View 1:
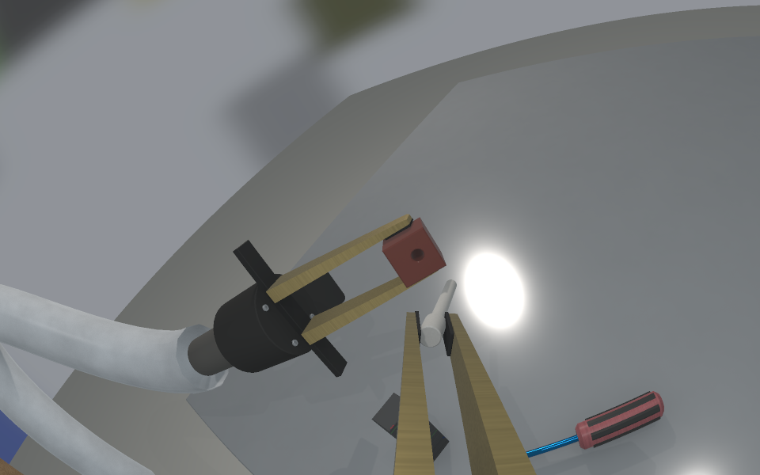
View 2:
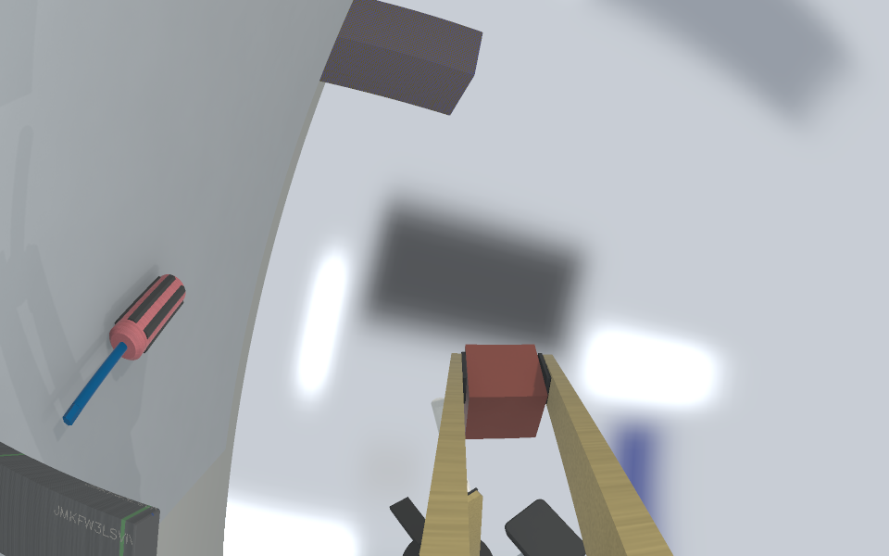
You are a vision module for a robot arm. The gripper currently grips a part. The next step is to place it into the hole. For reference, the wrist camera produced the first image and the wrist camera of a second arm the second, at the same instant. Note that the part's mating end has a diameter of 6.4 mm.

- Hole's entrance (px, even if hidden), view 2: [498, 408]
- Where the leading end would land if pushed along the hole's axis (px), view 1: [449, 281]
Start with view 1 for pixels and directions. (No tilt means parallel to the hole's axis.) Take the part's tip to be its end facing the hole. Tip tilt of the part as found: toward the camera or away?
As found, the tip is tilted 9° away from the camera.
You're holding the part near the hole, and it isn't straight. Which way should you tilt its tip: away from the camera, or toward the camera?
toward
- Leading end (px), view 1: [451, 284]
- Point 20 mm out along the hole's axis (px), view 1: [420, 268]
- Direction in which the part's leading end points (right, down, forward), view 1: [0.31, -0.21, 0.93]
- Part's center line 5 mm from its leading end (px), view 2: [440, 411]
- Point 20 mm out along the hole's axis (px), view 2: [492, 438]
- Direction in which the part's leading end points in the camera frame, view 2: [-0.18, -0.92, -0.35]
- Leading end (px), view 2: [438, 402]
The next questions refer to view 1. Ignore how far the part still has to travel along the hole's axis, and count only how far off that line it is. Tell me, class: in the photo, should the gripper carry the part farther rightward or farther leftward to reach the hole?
It should carry it farther leftward.
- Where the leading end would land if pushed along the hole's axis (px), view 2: [439, 394]
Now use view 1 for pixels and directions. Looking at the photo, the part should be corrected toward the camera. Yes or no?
Yes
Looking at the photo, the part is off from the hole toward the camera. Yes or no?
No
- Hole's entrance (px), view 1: [417, 255]
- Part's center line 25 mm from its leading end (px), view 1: [444, 301]
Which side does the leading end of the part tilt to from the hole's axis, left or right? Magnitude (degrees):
14 degrees right
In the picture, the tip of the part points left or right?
right
